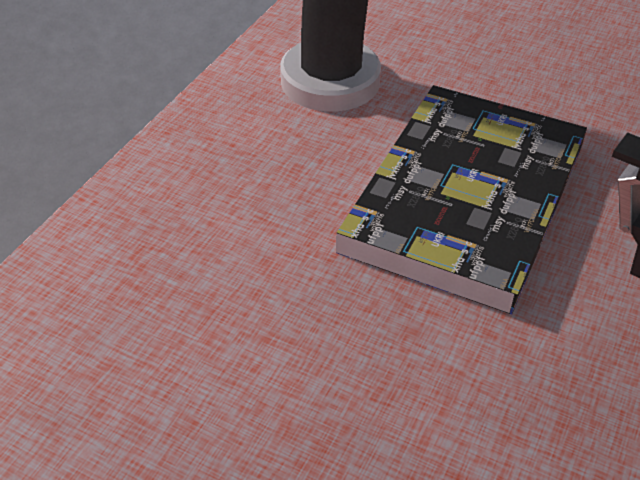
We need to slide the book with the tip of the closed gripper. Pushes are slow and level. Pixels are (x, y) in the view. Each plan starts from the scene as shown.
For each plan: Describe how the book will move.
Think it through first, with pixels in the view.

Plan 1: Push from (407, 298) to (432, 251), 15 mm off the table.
Center of mass: (468, 186)
The line of the push goes through the center of mass.
That leaves almost no lever to turn it.
Answer: It slides along with almost no turn.

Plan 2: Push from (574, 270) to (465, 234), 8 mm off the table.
Center of mass: (468, 186)
Looking along the push, its line passes 47 mm left of the center of mass.
Pushing on the left turns it clockwise.
Answer: It slides, and turns clockwise by about 25° (seen from above).

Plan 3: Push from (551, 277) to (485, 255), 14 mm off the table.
Center of mass: (468, 186)
Looking along the push, its line passes 67 mm left of the center of mass.
Pushing on the left turns it clockwise.
Answer: It slides, and turns clockwise by about 15° (seen from above).
